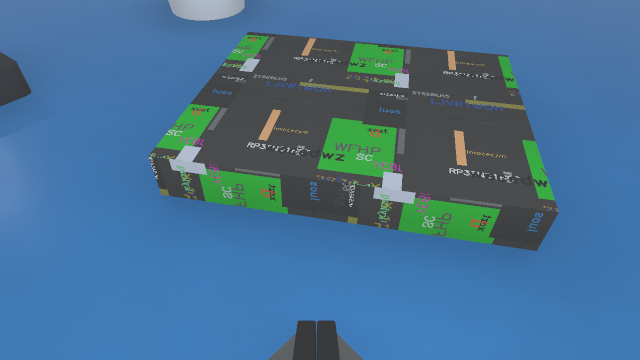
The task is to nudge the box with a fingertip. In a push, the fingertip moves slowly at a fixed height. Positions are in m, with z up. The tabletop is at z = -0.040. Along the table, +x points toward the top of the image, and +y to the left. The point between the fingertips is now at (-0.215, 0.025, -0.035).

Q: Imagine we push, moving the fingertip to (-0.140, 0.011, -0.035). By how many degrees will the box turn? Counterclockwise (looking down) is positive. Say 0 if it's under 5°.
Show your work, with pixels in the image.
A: The push goes from (316, 333) to (348, 177).
In the image, it goes mostly up.
The center of mass is at (358, 115). Projected to the push's height, it's at (357, 125).
The push's line passes through the center of mass.
Pushing up, through the center of mass, slides it with almost no turn.
Answer: 0

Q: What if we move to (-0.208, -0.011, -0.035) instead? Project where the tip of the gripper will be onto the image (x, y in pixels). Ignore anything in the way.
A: (425, 314)
